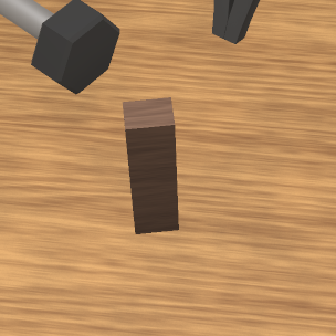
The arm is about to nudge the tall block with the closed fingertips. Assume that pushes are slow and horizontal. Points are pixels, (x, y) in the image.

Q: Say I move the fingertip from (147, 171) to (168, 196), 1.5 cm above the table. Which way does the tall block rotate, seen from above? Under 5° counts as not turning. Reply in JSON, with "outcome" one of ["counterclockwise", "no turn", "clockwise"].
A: {"outcome": "clockwise"}
